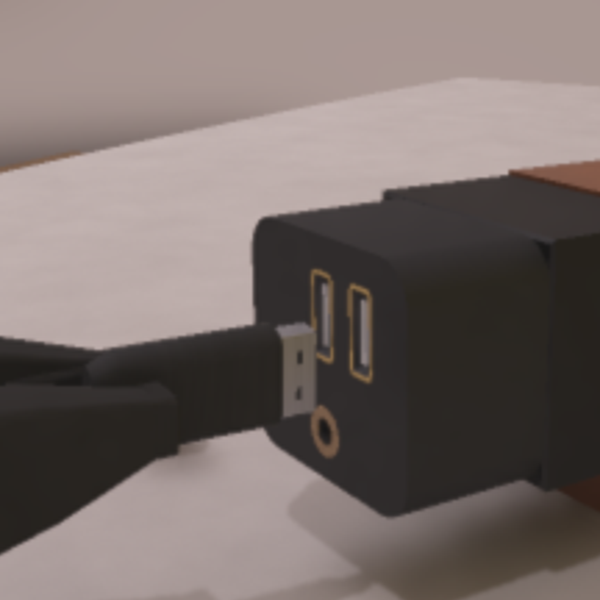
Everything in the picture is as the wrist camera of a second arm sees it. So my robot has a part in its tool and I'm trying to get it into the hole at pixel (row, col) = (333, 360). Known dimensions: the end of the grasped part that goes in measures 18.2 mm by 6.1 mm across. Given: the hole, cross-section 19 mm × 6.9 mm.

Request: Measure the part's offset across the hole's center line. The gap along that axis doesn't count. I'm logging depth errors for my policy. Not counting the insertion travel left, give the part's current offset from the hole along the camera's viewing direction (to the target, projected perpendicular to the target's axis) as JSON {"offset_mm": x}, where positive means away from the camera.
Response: {"offset_mm": -3}

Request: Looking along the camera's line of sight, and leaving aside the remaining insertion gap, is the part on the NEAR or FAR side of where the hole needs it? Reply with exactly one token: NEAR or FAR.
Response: NEAR

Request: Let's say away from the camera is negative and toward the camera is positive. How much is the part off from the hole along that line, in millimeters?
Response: +3 mm

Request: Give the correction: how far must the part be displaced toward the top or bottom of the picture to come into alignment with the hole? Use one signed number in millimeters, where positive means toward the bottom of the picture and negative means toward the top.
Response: -5 mm
